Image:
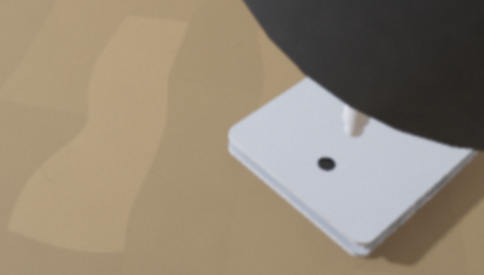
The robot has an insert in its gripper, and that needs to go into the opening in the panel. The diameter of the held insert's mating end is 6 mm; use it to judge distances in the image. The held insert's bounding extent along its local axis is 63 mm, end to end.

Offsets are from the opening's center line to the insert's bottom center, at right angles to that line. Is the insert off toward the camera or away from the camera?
toward the camera
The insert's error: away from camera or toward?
Toward the camera.
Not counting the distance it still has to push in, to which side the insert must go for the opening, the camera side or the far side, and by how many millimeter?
To the far side, 8.5 mm.
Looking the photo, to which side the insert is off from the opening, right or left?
Right
